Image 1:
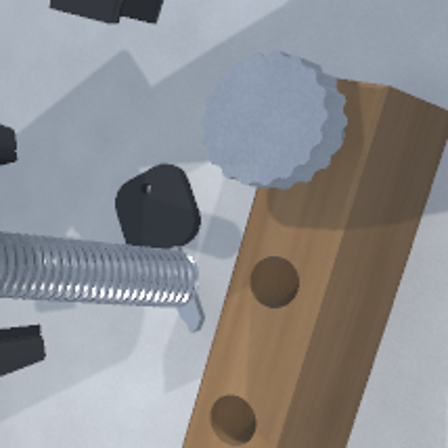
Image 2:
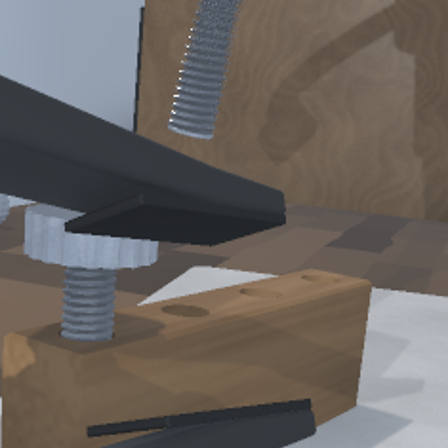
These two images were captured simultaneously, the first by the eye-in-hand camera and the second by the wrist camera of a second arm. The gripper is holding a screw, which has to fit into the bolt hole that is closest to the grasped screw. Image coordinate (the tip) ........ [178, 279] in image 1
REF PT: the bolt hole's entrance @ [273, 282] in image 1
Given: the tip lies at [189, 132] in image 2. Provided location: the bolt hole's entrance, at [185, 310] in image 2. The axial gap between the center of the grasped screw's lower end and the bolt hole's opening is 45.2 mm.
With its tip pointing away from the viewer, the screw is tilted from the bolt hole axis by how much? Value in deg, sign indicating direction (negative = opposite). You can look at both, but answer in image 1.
-10
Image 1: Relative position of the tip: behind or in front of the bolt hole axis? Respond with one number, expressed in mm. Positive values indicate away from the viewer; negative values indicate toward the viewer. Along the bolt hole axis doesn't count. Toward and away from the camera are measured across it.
-2.4
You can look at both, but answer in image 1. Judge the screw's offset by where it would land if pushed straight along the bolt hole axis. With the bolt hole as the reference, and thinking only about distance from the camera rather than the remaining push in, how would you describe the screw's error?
Closer to the camera than the target
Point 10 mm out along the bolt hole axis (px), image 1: [253, 282]
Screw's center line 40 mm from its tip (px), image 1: [21, 266]
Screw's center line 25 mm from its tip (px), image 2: [213, 29]
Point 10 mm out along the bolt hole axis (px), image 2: [188, 273]
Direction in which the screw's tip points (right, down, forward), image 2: [-0.24, 0.91, 0.33]
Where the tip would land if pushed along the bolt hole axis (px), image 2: [176, 309]
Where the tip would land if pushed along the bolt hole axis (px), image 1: [283, 280]
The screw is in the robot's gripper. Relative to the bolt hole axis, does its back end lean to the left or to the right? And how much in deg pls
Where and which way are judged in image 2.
Right, 8 degrees
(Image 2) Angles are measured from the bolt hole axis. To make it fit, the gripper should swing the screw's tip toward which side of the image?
Right
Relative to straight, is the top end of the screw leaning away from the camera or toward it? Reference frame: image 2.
It leans 6 degrees toward the camera.
